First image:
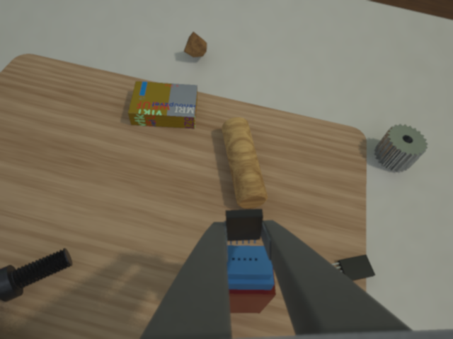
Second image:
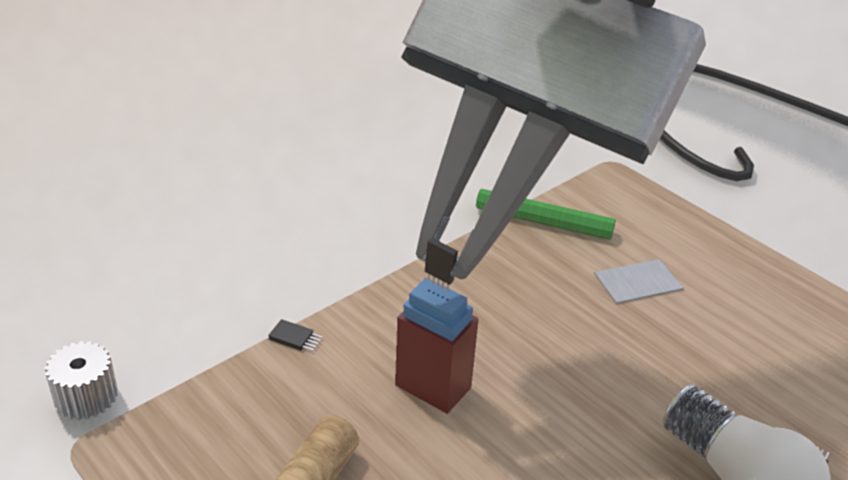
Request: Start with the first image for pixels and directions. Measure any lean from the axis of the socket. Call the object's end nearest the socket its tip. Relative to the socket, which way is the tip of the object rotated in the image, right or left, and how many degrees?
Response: Right, 5 degrees

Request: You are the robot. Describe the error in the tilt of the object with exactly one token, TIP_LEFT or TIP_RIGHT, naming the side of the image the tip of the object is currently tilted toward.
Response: TIP_RIGHT

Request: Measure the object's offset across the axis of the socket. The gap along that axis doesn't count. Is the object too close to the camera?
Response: No.

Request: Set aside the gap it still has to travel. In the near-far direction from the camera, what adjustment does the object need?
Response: Move it nearer the camera.

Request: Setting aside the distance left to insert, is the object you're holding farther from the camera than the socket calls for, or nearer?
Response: Farther

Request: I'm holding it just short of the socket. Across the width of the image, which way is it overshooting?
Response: To the left.

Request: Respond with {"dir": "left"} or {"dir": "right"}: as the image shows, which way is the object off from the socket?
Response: {"dir": "left"}

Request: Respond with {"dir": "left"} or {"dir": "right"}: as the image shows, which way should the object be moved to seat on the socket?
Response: {"dir": "right"}
